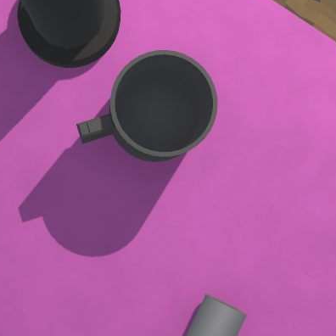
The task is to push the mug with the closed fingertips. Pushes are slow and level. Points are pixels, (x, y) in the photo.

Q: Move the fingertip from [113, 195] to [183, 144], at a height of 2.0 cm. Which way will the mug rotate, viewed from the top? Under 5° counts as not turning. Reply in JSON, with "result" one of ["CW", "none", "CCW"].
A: {"result": "CCW"}
